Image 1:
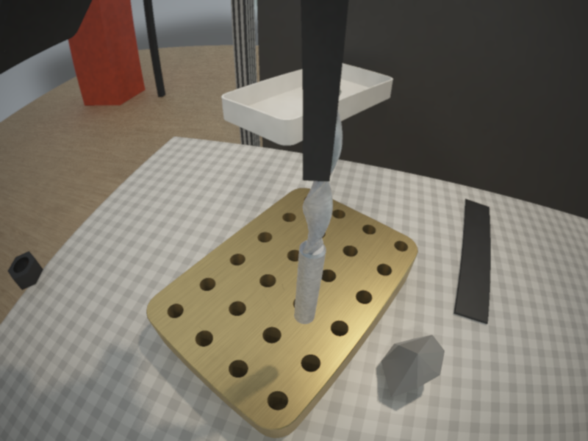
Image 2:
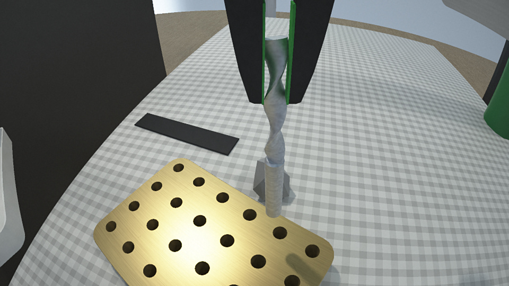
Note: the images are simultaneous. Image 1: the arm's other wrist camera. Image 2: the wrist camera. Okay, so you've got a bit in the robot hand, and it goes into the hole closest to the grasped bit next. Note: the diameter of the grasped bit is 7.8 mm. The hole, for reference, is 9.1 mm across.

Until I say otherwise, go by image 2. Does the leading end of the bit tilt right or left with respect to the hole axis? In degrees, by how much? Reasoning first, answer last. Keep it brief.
Leading end at (273, 212)
50 mm back along its center line: (274, 133)
If it were straight, that would be at (279, 136)
The difference has a component of 4.5 px left
At about 2.89 px/mm, that's 4.5 / 2.89 = 1.6 mm
Its rear end leans asin(1.6 / 50) = 2° that way, so its leading end points right
Answer: 2° right
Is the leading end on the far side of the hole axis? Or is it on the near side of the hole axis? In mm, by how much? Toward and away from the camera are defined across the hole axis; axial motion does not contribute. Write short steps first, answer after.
Image 2: leading end at (273, 212), hole at (279, 232)
Image 1: leading end at (304, 316), hole at (310, 363)
Let g be the gap along the axis, d the offset away from image 2's camera, and s the offset to the right in image 2
s ≈ -5.0 mm
In image 2 it looks 9.8 mm out along the axis: 0.44 g + 0.9 d + 0.03 s = 9.8
In image 1 it looks -4.9 mm across the axis (right is positive): 1.0 d - 0.05 s = -4.9
Solving: g = 33.1 mm, d = -5.2 mm
Answer: 5.2 mm to the near side
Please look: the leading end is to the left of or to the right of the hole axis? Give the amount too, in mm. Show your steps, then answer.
Leading end at (273, 212), hole at (279, 232)
Gap along the axis ≈ 33.1 mm
Pushed straight in, it lands at (270, 239)
Its miss has a component of 8.1 px left
Scale that way ≈ 1.63 px/mm
Offset = 8.1 / 1.63 = 5.0 mm
Answer: 5.0 mm left
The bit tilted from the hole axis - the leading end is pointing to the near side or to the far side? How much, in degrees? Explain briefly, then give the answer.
If it were straight, the bit would be seen about 31° from end-on
It's seen about 32° from end-on
Its rear end leans 32 - 31 = 1° to the far side, so its leading end points to the near side
Answer: 1° to the near side
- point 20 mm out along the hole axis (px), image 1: (313, 344)
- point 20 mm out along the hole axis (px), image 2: (282, 217)
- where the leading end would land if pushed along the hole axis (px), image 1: (301, 351)
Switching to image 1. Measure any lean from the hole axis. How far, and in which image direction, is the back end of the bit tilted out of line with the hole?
2° to the right
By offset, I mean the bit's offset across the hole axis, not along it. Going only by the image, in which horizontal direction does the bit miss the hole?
Leftward
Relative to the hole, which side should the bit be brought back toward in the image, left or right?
Right
